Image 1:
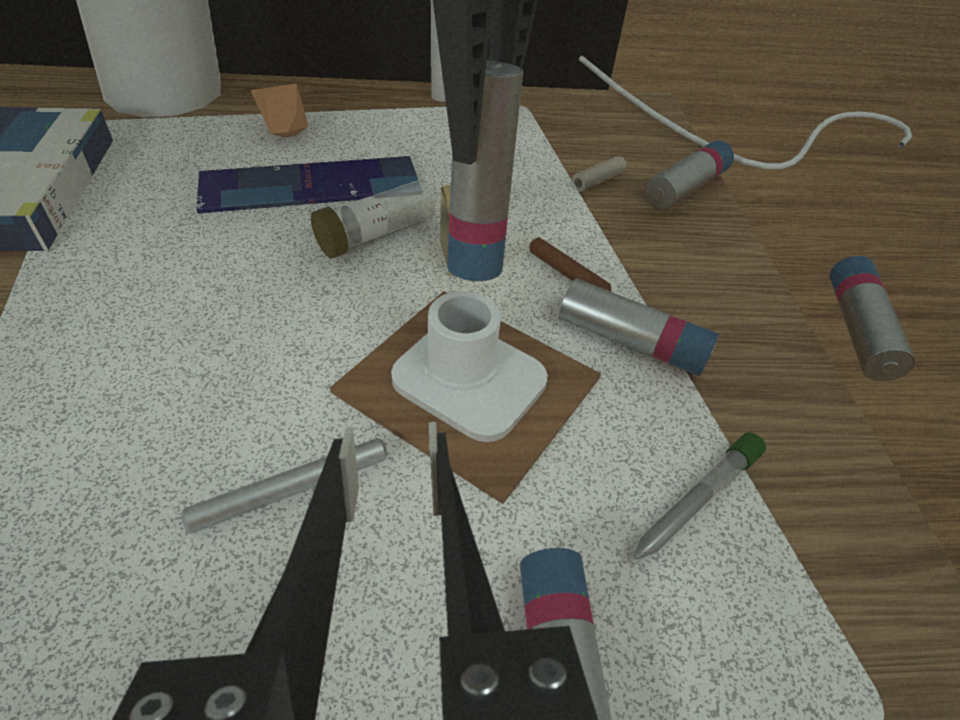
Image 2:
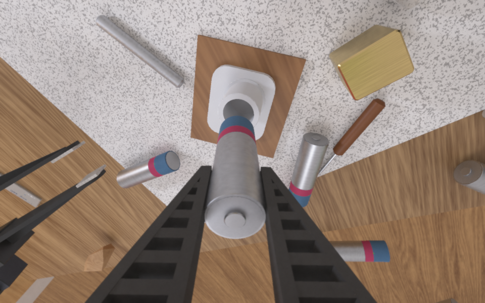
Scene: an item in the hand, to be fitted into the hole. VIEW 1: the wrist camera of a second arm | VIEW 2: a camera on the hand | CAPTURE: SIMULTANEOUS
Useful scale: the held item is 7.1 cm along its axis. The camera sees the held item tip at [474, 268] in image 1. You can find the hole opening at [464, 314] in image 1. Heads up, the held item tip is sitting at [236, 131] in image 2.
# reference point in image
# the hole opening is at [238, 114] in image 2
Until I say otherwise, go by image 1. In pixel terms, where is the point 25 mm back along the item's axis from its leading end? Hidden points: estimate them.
[479, 205]
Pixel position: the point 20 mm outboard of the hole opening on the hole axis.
[467, 275]
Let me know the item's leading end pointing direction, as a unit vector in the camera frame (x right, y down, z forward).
[-0.07, 0.80, 0.60]
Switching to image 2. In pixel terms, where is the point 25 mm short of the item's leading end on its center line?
[236, 152]
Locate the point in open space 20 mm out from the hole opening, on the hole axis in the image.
[232, 127]
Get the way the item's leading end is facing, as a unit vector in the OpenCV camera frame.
[0.00, -0.48, 0.88]
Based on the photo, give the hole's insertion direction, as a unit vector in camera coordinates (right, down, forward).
[0.17, -0.54, 0.82]
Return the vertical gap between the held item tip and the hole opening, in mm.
22 mm
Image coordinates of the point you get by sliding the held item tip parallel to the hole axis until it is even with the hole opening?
[242, 116]
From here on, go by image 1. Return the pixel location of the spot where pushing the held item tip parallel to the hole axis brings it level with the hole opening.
[471, 311]
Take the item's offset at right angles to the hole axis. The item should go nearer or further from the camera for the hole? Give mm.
Nearer, 2 mm.
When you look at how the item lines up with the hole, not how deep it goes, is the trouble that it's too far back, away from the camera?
Yes
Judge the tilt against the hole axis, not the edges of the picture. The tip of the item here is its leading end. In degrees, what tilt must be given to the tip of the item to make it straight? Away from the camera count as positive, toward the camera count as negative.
+11°
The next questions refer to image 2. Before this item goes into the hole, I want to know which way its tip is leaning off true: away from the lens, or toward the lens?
Away from the lens
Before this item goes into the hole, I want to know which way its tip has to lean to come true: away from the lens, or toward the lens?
Toward the lens
